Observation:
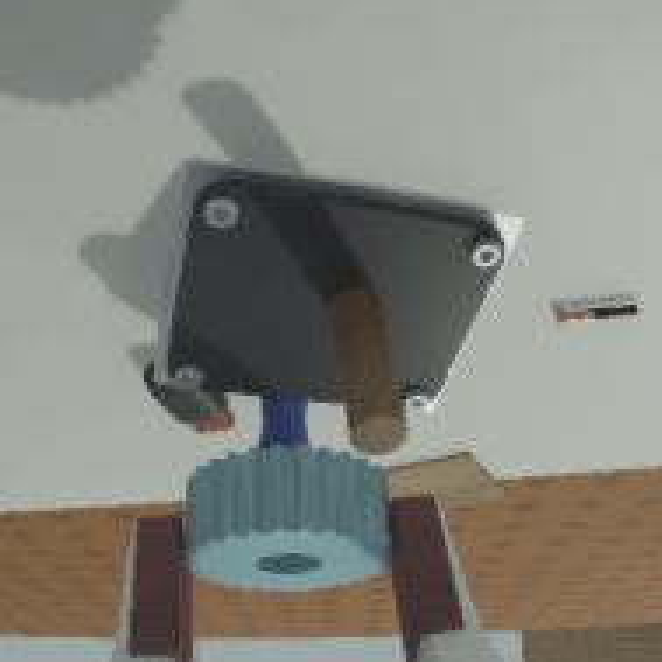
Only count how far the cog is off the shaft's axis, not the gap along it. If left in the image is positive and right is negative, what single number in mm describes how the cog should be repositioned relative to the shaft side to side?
-17.6 mm
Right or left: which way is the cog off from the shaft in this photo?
It's off to the left.
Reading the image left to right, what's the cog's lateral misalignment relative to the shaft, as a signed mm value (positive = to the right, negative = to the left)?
-17.6 mm
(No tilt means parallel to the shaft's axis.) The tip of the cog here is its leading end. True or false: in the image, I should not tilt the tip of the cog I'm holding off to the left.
False
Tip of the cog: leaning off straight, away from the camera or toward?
Toward
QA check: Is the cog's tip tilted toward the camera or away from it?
The tip is tilted 14° toward the camera.
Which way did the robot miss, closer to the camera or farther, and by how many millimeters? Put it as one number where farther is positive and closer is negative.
-4.0 mm
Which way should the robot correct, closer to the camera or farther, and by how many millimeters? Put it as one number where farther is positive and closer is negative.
+4.0 mm
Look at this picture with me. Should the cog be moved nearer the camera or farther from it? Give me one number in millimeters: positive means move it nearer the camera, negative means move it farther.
-4.0 mm
